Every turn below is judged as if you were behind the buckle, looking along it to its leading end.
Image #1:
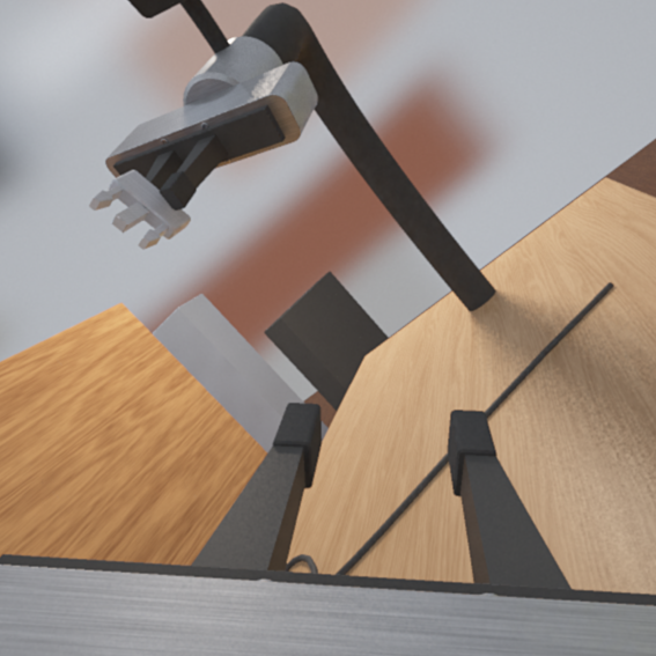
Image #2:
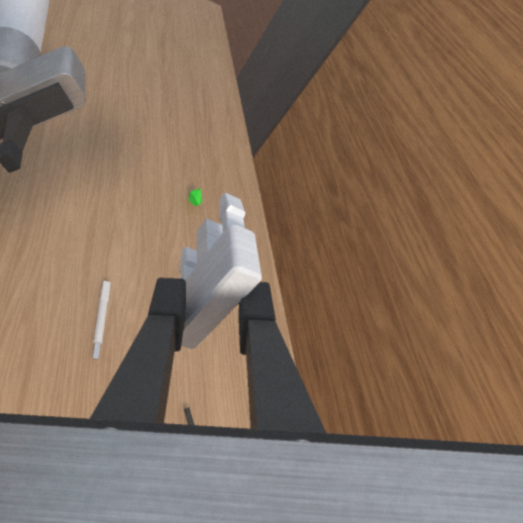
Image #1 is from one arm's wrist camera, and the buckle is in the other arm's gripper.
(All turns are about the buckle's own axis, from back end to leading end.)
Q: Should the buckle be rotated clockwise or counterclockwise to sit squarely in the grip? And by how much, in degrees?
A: counterclockwise, 29°
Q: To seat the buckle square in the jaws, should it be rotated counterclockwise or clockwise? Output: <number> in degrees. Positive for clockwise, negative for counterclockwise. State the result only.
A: -29
